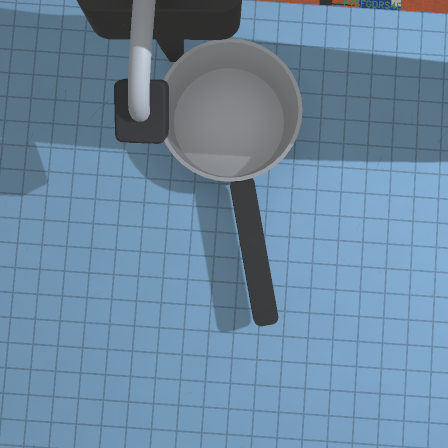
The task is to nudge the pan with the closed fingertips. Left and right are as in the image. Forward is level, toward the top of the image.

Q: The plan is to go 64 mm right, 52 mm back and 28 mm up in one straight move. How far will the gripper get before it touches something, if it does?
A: About 4 mm
